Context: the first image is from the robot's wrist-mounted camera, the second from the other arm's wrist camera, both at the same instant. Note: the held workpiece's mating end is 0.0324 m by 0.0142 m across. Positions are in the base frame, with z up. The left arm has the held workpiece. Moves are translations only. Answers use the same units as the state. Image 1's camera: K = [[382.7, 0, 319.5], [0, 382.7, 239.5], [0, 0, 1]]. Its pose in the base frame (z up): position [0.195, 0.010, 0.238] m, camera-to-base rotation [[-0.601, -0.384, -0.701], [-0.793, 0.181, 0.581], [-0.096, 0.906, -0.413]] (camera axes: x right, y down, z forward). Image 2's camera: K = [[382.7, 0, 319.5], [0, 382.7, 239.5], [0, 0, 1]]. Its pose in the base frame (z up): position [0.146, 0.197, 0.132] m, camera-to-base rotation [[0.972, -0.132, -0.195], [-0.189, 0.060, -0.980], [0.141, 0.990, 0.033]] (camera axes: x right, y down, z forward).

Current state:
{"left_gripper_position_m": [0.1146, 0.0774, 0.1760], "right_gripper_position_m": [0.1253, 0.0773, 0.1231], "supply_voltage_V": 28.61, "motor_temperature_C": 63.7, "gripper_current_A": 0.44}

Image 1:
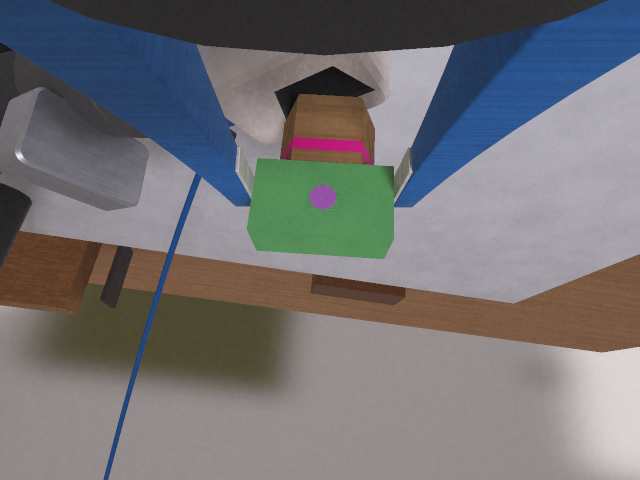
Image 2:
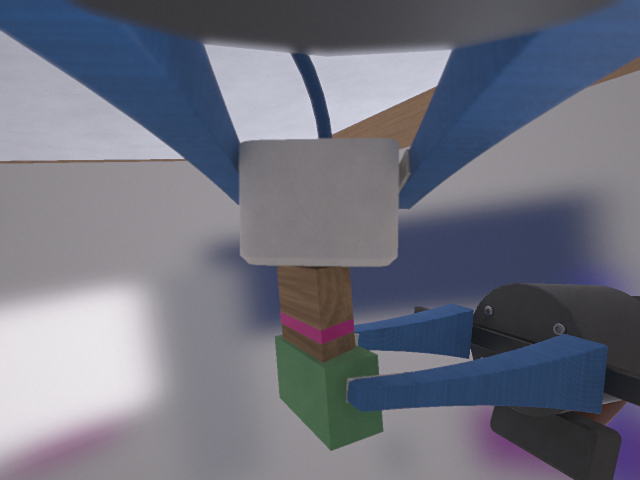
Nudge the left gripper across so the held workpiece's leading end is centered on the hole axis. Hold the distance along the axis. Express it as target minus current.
[0.0045, 0.0026, 0.0007]
